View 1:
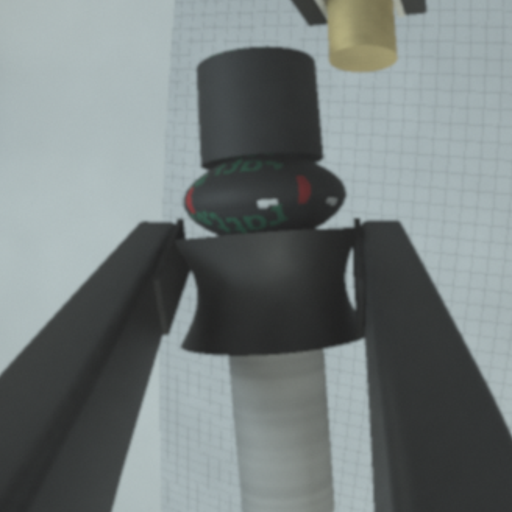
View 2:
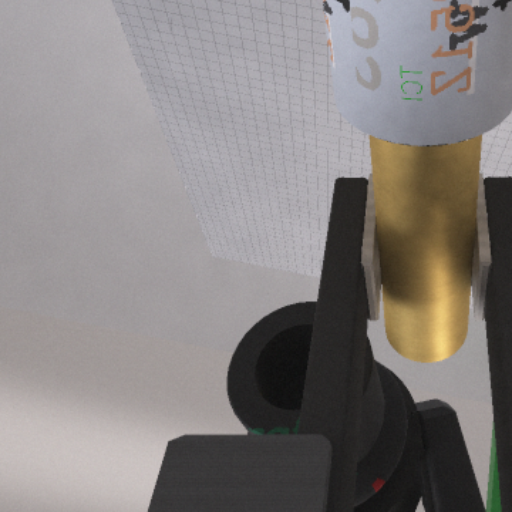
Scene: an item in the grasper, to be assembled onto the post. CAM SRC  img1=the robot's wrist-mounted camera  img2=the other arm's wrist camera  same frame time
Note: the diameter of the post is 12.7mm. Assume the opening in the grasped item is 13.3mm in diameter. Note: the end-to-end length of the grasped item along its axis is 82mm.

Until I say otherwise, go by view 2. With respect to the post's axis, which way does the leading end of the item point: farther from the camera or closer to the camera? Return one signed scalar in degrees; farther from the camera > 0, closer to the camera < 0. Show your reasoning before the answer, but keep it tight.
Leading end at (299, 364)
50 mm back along its center line: (348, 469)
If it were straight, that would be at (335, 498)
The difference has a component of 25.4 px farther from the camera
At about 5.03 px/mm, that's 25.4 / 5.03 = 5.0 mm
Its tail end leans asin(5.0 / 50) = 6° that way, so its leading end points closer to the camera
Answer: -6
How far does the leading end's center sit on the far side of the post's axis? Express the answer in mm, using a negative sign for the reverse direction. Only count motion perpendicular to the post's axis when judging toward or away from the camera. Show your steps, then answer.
View 2: leading end at (299, 364), post at (426, 325)
View 1: leading end at (255, 65), post at (363, 59)
Let g be the gap along the axis, d the offset away from view 2's camera, and s the offset to the right in view 2
s ≈ -19.6 mm
In view 2 it looks 5.6 mm out along the axis: 0.57 g - 0.81 d - 0.15 s = 5.6
In view 1 it looks 0.2 mm out along the axis: 0.92 g + 0.39 d + 0.01 s = 0.2
Solving: g = 1.4 mm, d = -2.3 mm
Answer: -2.3
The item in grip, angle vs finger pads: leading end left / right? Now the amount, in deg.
4 degrees left
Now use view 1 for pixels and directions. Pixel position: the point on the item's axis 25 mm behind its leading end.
(265, 202)
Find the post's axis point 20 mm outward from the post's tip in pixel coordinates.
(367, 165)
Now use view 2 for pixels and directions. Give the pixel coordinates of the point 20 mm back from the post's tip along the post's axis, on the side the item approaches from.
(426, 392)
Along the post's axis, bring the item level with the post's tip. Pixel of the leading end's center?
(298, 359)
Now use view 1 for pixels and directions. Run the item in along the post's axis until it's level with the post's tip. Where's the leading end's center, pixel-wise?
(255, 58)
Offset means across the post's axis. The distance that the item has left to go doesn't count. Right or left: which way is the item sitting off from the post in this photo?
left
